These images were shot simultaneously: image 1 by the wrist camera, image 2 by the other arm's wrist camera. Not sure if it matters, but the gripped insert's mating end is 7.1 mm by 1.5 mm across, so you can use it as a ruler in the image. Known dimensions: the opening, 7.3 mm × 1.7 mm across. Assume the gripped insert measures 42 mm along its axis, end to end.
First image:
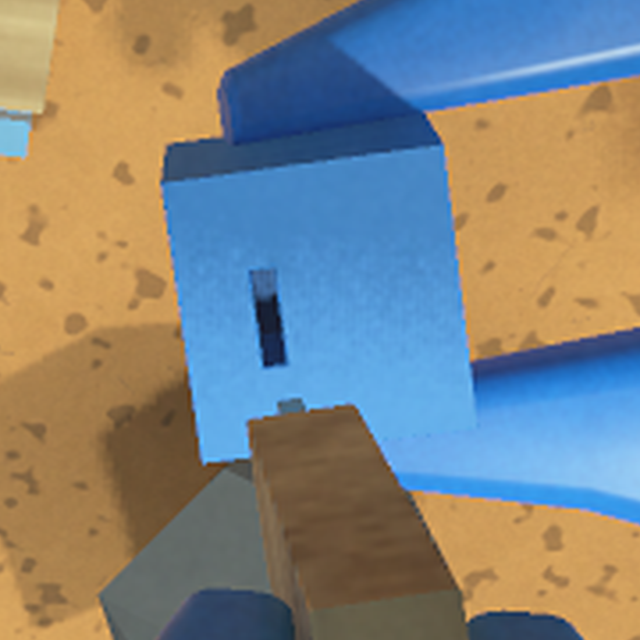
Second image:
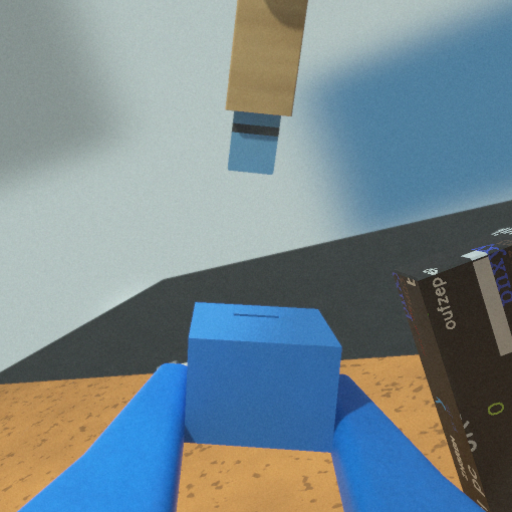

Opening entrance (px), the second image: [256, 315]
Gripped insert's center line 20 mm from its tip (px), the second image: [267, 34]
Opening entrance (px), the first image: [268, 317]
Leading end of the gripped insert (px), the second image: [250, 172]
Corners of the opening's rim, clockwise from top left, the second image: [234, 312], [278, 315], [279, 317], [234, 315]
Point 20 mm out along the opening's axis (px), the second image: [265, 192]
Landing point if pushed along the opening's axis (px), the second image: [241, 315]
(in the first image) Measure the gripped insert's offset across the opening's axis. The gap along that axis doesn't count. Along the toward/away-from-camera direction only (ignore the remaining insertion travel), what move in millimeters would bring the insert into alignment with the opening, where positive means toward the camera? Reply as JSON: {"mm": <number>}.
{"mm": 3}
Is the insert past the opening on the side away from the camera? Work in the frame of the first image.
Yes
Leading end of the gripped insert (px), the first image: [296, 453]
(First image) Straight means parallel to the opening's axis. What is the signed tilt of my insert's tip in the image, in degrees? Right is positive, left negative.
-4°
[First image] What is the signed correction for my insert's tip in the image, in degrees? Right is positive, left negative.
4°
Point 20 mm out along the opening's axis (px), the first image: [275, 400]
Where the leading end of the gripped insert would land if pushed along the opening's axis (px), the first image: [284, 350]
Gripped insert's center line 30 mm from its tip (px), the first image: [362, 617]
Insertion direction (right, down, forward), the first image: [0.04, -0.21, 0.98]
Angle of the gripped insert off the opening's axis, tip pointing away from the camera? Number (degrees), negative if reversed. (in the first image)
+4
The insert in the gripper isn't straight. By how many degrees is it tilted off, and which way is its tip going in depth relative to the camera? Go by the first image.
4°, tip away from the camera
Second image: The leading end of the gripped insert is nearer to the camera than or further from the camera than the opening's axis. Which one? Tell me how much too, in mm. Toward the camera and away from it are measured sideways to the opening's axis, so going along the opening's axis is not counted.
Nearer, 1 mm
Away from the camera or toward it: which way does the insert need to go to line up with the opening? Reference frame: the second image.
away
